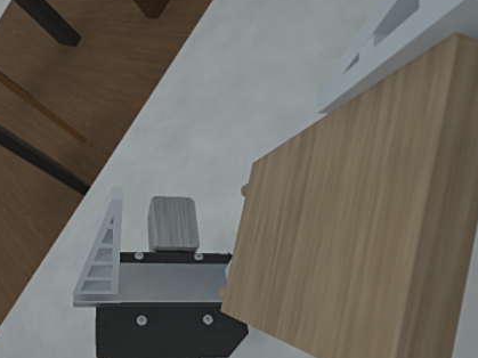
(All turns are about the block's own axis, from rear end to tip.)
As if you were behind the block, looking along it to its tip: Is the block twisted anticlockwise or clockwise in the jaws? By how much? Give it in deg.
14° clockwise

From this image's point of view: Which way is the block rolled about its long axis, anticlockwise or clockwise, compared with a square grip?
Clockwise

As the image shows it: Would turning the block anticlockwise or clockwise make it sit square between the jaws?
Anticlockwise

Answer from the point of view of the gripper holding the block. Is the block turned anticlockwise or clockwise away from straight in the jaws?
Clockwise
